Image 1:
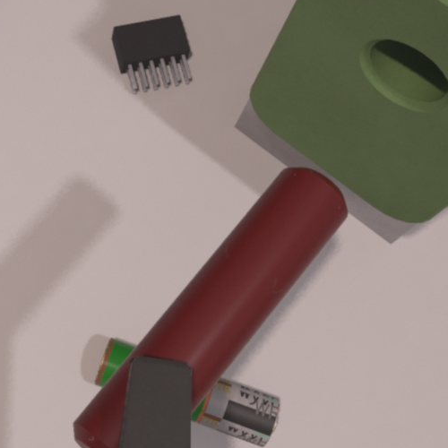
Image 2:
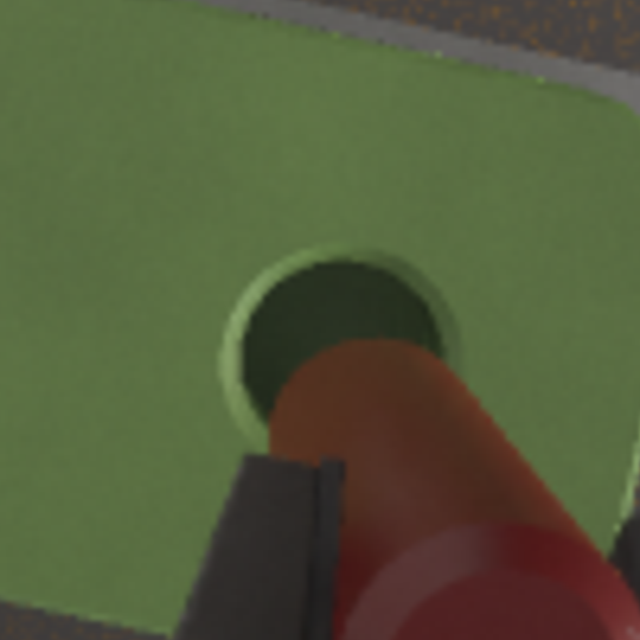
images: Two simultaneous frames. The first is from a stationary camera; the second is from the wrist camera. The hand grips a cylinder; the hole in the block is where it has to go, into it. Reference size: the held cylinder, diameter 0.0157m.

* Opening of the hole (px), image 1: [403, 76]
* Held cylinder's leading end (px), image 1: [319, 187]
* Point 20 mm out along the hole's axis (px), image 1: [349, 143]
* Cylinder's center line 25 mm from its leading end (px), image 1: [245, 279]
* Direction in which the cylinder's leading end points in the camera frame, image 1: [0.65, -0.71, 0.25]
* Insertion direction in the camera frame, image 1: [0.65, -0.72, 0.25]
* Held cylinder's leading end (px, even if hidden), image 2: [372, 437]
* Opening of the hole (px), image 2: [343, 364]
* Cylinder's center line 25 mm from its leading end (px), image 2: [406, 503]
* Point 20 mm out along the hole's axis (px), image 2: [362, 401]
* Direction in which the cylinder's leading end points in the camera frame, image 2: [-0.14, 0.11, 0.98]
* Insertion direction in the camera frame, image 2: [-0.14, 0.11, 0.98]
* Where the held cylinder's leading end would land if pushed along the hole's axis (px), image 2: [340, 373]
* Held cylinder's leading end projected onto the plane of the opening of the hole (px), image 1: [407, 79]

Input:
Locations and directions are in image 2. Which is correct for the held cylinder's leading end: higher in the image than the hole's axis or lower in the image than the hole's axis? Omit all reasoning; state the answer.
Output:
Lower
